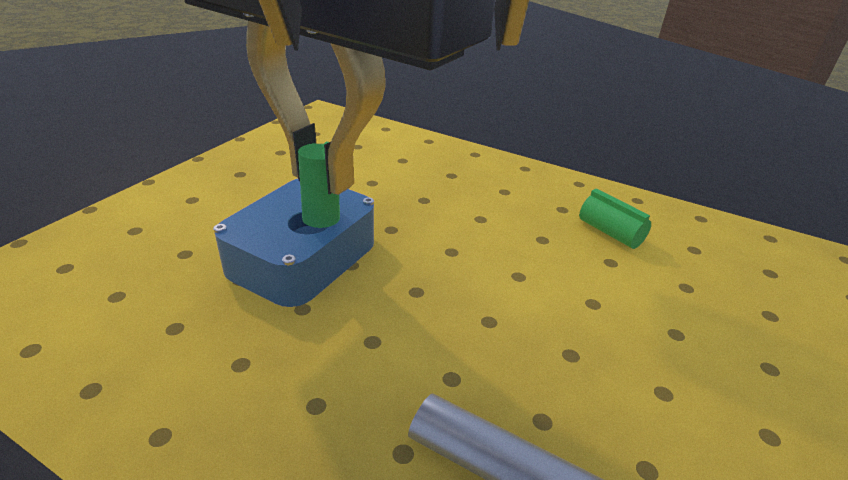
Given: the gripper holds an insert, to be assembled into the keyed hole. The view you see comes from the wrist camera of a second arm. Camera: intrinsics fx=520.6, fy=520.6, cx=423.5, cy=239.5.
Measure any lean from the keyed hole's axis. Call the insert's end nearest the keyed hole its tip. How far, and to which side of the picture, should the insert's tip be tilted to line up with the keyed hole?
2° to the right
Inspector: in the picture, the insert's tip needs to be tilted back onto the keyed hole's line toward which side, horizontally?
Right
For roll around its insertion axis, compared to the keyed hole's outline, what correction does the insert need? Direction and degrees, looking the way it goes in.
Clockwise 11°
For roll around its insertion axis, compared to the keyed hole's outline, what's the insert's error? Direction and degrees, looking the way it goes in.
Counterclockwise 11°
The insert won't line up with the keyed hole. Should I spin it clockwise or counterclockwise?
Spin it 11° clockwise.
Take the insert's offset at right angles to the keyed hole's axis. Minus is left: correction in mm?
-6 mm
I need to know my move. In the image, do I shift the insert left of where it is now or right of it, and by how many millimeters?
Left of it, 6 mm
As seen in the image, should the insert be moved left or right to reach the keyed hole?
Left
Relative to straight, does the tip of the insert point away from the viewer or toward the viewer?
toward
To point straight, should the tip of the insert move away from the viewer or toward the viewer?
away
